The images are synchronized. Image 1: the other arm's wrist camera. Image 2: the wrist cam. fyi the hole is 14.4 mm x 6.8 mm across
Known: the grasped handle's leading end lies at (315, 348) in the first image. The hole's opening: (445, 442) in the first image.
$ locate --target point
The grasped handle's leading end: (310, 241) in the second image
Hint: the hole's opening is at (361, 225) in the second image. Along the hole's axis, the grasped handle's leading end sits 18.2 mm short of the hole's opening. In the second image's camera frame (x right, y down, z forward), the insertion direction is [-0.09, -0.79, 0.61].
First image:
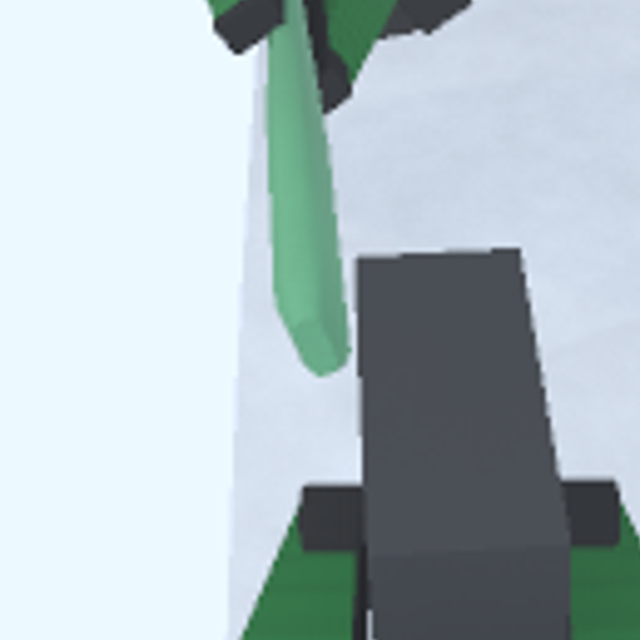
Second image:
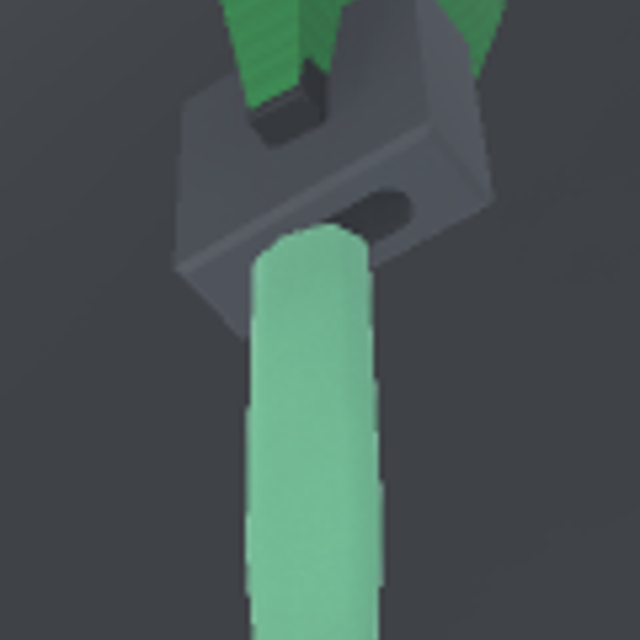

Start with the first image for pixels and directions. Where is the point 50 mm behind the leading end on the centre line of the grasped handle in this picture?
(297, 127)

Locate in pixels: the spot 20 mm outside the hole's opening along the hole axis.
(433, 326)

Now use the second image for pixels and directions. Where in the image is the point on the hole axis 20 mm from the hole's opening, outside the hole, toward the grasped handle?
(368, 324)

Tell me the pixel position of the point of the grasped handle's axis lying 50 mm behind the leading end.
(313, 538)

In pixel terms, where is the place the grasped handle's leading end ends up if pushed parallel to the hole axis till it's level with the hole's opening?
(307, 153)

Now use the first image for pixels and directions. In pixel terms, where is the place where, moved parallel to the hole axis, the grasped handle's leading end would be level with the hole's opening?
(316, 456)

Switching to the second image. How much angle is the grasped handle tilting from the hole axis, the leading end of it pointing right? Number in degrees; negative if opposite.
1

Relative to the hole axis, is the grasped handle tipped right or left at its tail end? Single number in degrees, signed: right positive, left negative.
-1

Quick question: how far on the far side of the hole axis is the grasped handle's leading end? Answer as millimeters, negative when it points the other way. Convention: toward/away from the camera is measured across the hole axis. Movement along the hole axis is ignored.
-11.5

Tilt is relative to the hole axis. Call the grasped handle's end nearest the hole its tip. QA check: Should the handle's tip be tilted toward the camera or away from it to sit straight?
The tip should be tilted 3° toward the camera.

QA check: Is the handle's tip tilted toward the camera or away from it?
The tip is tilted 3° away from the camera.

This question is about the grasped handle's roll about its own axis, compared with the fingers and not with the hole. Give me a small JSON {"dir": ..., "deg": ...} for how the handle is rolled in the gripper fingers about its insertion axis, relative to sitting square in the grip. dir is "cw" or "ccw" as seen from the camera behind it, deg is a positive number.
{"dir": "ccw", "deg": 17}

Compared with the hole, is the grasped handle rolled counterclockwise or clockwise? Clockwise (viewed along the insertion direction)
Clockwise

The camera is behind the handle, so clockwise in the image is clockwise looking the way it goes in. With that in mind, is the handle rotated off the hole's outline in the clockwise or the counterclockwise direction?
It's rotated off in the clockwise direction.
